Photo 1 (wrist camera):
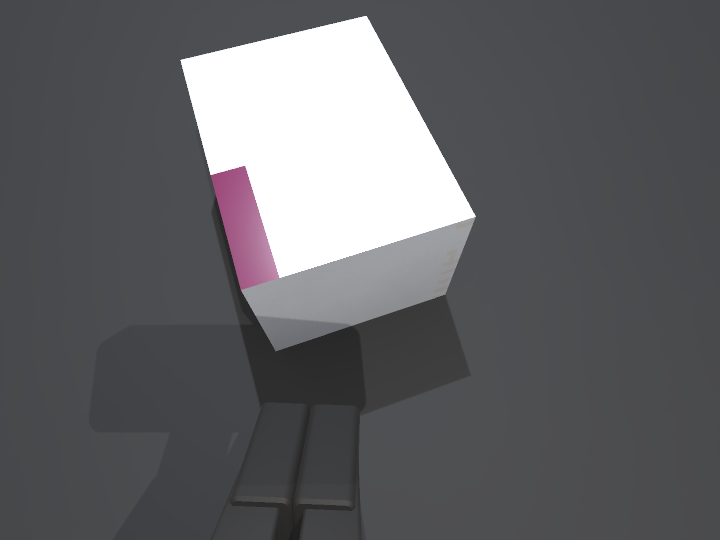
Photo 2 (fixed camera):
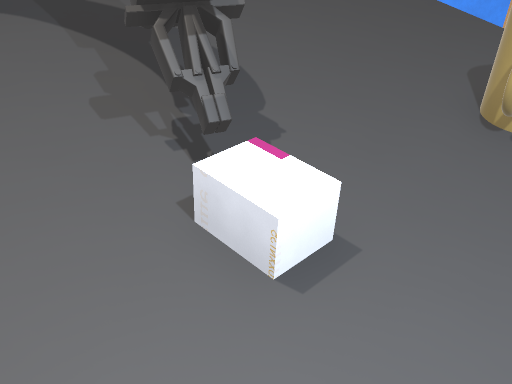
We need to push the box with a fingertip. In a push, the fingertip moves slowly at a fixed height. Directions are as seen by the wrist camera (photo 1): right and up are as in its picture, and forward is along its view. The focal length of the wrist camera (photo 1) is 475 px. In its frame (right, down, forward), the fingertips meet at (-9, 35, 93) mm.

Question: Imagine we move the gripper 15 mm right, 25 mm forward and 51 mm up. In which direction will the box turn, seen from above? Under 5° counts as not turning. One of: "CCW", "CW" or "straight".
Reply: CCW
